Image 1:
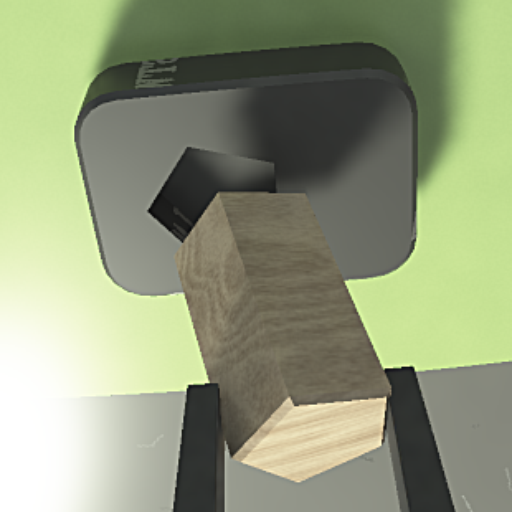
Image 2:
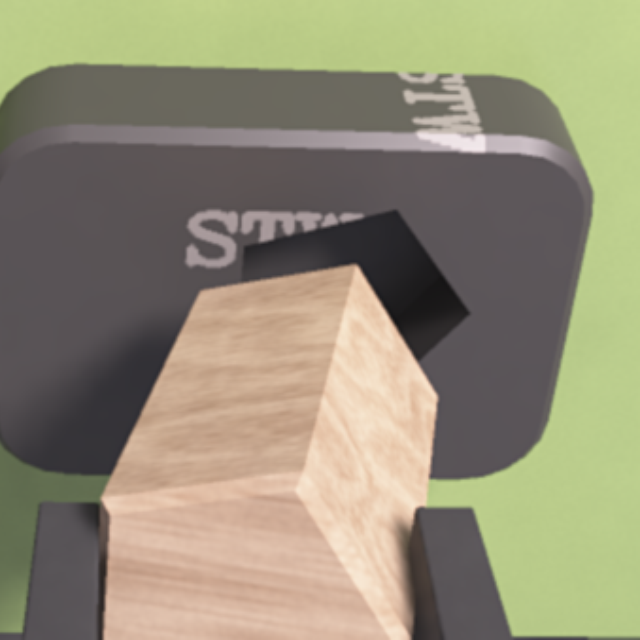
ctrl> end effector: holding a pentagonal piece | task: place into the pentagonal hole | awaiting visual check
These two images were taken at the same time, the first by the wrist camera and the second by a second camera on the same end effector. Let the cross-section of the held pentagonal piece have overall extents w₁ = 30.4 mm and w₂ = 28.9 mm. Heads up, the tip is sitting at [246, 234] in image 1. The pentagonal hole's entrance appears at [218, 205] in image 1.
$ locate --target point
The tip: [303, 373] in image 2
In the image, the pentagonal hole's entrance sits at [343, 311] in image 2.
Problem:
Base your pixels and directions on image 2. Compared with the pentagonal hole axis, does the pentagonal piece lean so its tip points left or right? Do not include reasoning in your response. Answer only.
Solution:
Right
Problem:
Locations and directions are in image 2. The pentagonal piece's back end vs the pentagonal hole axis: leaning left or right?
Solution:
Left
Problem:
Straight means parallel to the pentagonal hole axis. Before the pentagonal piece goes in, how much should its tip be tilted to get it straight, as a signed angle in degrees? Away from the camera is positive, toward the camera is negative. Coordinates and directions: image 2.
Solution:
-15°
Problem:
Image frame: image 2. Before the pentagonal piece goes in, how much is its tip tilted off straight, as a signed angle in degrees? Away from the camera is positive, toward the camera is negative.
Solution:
+15°
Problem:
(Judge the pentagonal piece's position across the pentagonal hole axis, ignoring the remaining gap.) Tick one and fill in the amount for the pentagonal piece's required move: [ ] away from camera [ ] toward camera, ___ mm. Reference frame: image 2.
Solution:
Away from camera, 1.3 mm
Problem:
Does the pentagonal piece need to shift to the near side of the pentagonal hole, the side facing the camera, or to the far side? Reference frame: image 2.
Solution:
far
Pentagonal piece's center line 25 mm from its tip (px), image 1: [278, 324]
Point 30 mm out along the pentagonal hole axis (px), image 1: [215, 286]
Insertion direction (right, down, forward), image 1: [-0.04, -0.54, 0.84]
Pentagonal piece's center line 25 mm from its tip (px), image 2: [274, 473]
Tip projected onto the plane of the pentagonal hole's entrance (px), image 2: [294, 310]
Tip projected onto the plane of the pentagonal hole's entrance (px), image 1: [245, 203]
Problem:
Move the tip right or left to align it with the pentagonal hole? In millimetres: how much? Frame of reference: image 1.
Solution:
6.1 mm left
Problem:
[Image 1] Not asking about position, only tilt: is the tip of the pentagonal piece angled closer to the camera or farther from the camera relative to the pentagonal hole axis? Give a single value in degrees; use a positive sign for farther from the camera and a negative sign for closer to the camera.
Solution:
-11
